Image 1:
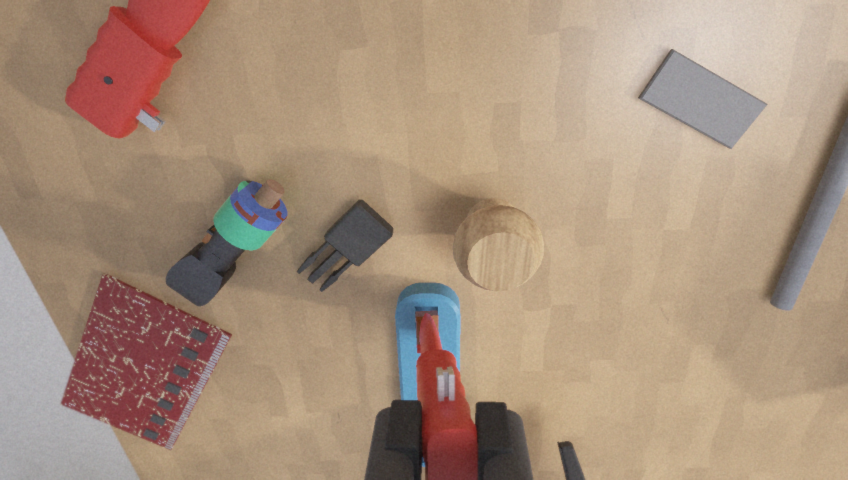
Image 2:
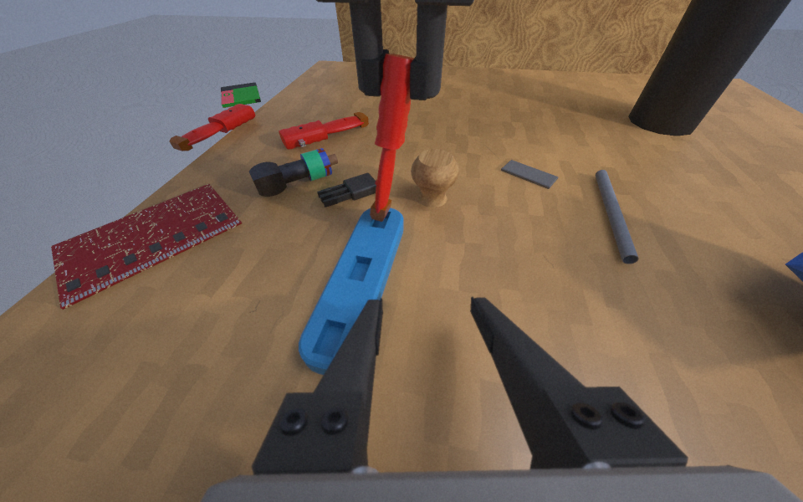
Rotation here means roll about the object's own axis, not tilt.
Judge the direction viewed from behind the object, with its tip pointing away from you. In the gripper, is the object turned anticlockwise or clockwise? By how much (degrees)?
1° anticlockwise

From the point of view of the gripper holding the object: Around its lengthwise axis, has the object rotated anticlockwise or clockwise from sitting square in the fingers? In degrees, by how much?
1° anticlockwise

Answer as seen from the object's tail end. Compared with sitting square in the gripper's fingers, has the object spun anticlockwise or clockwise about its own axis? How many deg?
1° anticlockwise
